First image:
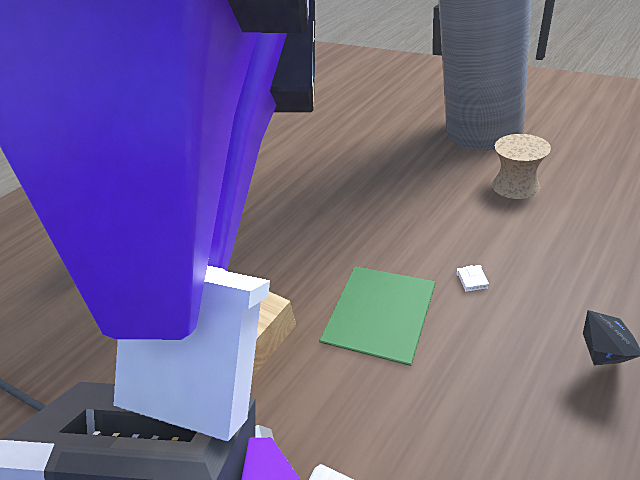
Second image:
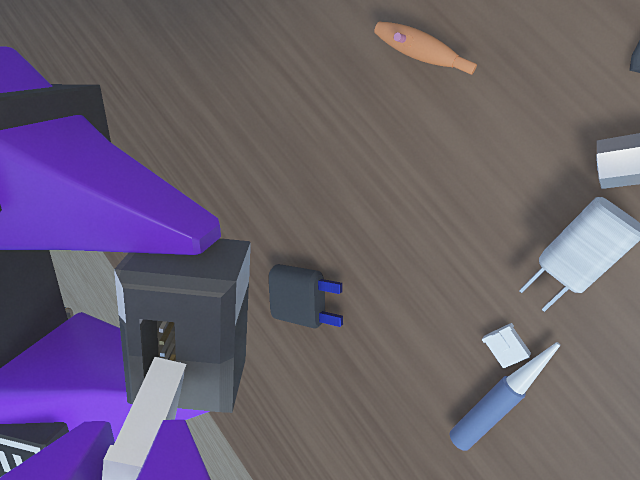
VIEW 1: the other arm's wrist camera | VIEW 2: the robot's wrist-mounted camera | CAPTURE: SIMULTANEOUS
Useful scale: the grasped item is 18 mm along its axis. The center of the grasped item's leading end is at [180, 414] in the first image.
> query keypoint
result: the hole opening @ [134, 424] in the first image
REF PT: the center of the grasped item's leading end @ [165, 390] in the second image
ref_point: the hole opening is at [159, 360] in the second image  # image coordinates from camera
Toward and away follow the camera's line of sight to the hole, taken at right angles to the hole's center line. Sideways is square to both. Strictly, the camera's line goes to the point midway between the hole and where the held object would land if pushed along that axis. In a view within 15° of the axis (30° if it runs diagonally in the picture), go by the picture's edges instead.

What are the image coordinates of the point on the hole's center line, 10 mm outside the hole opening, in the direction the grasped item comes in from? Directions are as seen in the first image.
[131, 345]
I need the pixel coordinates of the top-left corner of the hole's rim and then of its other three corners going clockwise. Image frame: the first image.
[58, 432], [85, 408], [206, 417], [190, 442]
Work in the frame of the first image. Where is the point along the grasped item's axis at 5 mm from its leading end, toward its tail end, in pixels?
[184, 376]
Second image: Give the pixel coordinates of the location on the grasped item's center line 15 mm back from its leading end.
[130, 476]
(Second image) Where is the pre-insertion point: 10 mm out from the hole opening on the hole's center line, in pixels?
[136, 406]
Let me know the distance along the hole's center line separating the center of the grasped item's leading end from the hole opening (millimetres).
1 mm
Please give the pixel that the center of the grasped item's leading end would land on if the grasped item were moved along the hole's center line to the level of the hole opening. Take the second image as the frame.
[167, 386]
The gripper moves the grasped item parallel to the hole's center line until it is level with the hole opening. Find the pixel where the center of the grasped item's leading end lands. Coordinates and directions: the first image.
[180, 422]
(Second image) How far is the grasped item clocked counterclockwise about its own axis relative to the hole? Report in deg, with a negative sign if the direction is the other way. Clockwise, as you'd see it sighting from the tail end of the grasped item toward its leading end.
-11
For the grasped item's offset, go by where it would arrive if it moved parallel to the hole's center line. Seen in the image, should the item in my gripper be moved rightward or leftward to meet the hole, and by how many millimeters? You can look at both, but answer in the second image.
Leftward, 3 mm
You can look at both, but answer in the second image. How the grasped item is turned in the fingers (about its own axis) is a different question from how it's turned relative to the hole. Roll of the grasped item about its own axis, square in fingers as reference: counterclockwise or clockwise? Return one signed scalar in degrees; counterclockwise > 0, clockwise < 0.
-16
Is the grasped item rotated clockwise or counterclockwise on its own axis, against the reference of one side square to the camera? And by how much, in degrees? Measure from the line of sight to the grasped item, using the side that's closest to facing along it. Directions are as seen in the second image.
counterclockwise, 8 degrees
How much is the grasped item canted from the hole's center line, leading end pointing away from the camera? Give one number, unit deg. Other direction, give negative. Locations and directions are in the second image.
-6
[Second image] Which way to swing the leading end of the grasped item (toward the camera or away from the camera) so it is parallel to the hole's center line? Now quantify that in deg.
away, 6 degrees
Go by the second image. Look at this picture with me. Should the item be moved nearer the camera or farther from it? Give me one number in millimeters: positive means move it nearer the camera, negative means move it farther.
+5 mm
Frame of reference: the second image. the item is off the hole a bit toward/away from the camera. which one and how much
away, 5 mm
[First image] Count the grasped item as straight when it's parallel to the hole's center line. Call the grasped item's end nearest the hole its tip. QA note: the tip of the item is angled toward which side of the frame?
Left
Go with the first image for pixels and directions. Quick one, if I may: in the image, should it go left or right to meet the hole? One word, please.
left
